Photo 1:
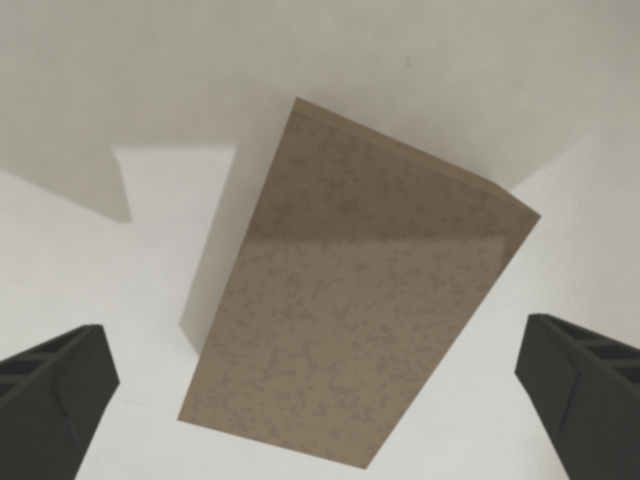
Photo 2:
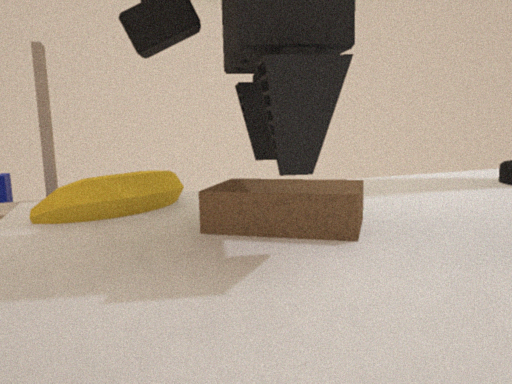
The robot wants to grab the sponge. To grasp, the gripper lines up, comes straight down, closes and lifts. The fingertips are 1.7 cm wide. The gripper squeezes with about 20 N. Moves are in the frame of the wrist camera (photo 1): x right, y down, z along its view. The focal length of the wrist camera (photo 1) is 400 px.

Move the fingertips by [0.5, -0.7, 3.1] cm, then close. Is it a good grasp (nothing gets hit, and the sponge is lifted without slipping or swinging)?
Yes

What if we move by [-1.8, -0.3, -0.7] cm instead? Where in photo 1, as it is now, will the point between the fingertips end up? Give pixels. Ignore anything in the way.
[230, 343]

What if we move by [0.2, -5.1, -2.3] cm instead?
[327, 81]

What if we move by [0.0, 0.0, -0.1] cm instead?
[317, 351]

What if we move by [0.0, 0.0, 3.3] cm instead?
[318, 320]

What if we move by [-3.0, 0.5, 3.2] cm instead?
[221, 336]

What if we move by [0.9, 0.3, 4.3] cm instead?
[344, 323]
